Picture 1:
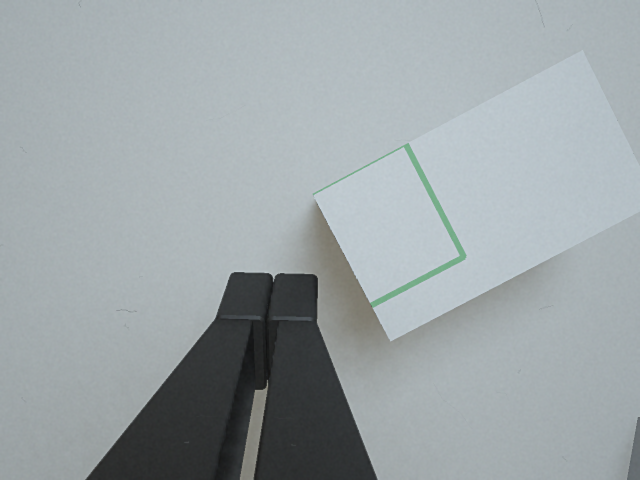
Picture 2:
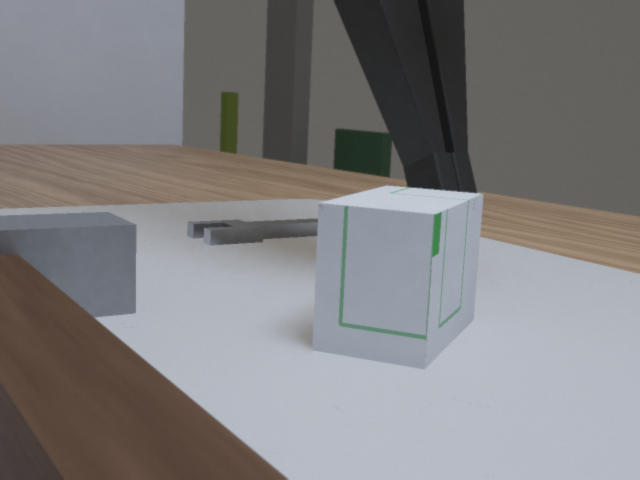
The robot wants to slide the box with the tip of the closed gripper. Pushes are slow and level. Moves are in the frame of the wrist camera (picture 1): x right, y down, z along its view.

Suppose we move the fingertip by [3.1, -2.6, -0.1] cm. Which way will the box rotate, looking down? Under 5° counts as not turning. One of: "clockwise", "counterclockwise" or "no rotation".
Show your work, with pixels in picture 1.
The push goes from [274, 306] to [411, 194].
In picture 1, it goes mostly right.
The center of mass is at [456, 200]. Projected to the push's height, it's at [474, 198].
The push's line passes above the center of mass.
Pushing right, above the center of mass, turns it clockwise.
Answer: clockwise
